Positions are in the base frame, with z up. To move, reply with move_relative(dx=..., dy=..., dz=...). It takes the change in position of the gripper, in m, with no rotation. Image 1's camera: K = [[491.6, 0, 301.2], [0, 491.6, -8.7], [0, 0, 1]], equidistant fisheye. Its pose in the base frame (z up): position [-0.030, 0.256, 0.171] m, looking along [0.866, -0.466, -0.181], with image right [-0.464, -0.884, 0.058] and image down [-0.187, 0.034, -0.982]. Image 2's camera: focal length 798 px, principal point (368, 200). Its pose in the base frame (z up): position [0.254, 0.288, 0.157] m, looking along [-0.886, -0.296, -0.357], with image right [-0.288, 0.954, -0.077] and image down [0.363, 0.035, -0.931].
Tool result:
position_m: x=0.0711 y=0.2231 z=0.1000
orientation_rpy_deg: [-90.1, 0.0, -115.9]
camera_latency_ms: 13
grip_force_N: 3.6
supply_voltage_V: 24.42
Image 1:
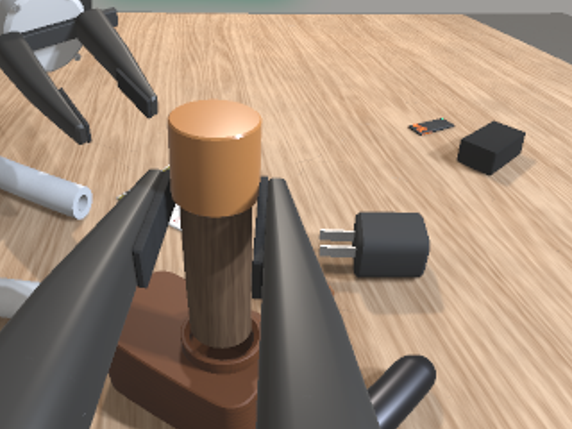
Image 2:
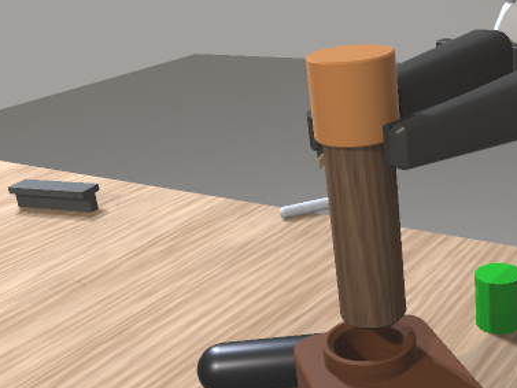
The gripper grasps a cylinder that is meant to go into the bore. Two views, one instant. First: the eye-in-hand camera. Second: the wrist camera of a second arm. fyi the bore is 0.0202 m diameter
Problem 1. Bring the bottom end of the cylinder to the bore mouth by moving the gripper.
move_relative(dx=0.0028, dy=-0.0010, dz=-0.0055)
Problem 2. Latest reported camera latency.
13 ms
